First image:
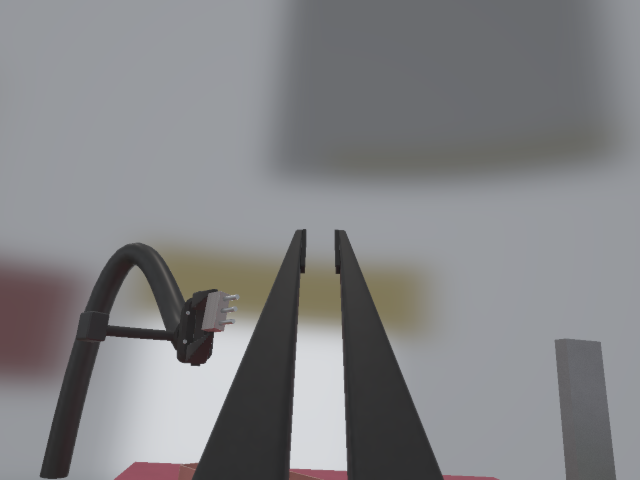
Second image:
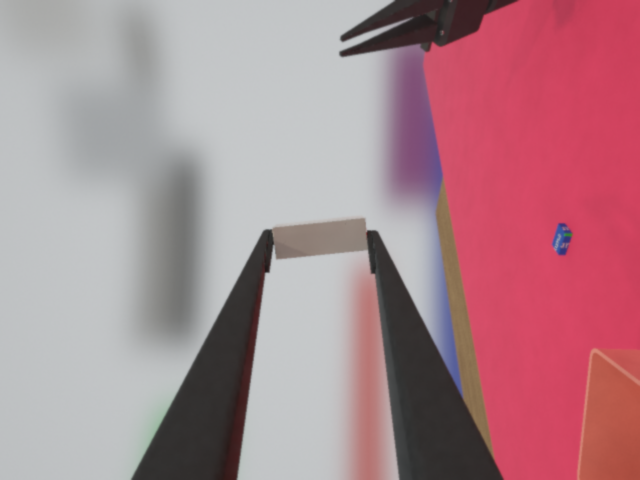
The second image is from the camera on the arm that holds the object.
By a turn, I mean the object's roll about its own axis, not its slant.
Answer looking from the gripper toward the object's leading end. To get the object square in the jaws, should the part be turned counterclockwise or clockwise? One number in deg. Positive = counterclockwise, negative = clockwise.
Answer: -7
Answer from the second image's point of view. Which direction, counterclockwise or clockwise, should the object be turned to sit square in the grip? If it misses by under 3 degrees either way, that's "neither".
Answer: Clockwise
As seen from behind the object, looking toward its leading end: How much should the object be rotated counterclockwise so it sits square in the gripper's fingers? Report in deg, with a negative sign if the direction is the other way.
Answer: -7
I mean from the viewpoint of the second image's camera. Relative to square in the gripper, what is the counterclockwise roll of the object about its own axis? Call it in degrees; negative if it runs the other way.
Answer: 7
